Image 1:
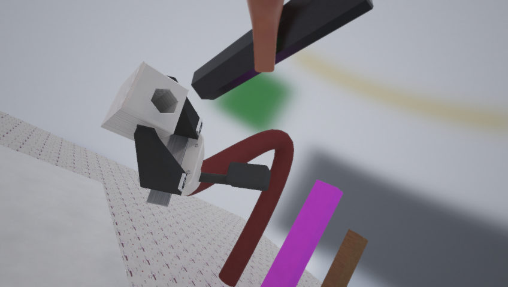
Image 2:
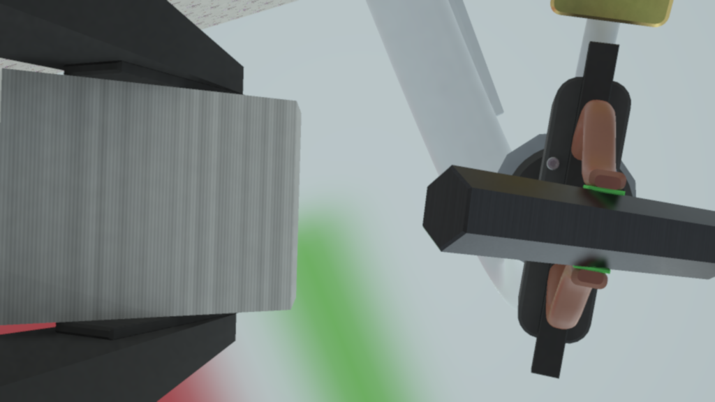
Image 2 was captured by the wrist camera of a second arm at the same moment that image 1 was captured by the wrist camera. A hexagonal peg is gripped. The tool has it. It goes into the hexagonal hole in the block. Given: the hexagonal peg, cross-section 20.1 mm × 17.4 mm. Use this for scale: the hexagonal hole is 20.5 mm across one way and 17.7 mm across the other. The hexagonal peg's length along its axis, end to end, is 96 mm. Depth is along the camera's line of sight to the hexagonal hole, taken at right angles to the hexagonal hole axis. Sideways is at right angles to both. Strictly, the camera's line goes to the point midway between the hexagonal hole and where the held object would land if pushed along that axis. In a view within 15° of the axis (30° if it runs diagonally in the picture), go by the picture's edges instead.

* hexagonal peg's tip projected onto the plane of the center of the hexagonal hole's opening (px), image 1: (173, 105)
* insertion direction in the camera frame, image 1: [-0.70, 0.19, 0.69]
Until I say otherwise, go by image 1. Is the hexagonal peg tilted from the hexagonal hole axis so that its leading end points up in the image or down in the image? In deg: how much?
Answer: 0.5° down
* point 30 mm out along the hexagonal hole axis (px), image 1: (186, 86)
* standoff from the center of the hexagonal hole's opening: 39 mm
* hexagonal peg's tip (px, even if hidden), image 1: (203, 86)
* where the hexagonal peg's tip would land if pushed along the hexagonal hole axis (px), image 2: (287, 203)
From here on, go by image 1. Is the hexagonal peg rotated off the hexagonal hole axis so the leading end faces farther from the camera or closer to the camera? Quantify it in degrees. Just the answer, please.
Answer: 5.6° closer
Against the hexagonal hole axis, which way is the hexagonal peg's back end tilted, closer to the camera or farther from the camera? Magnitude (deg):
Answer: 5.6° farther
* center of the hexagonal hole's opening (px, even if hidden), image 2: (273, 202)
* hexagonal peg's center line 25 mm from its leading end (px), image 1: (231, 68)
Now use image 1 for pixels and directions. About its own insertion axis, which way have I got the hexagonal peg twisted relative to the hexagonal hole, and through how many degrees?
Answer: Counterclockwise, through 2.3 degrees.
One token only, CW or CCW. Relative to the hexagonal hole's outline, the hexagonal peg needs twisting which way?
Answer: CW
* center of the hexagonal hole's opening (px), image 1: (165, 100)
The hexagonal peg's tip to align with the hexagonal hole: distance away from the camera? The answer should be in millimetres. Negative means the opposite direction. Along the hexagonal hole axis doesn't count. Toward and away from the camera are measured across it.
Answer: -3
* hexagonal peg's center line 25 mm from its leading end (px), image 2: (527, 219)
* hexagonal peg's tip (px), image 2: (444, 207)
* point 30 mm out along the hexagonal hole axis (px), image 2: (394, 205)
